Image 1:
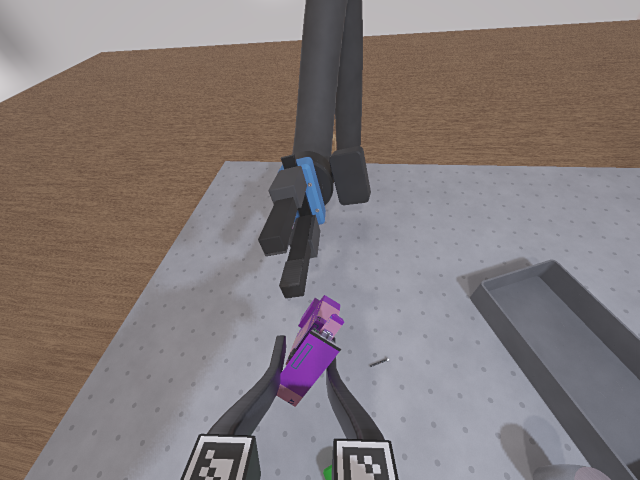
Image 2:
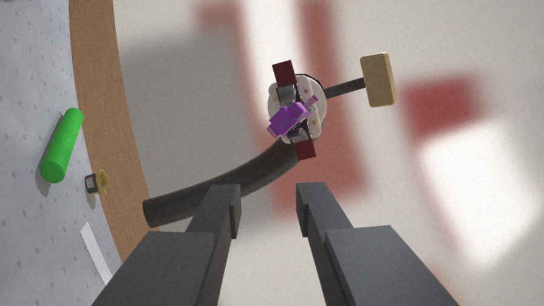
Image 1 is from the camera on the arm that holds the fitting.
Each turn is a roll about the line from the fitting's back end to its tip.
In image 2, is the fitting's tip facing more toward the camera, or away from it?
Toward
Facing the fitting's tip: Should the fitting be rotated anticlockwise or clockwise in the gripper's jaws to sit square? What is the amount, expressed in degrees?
29° clockwise
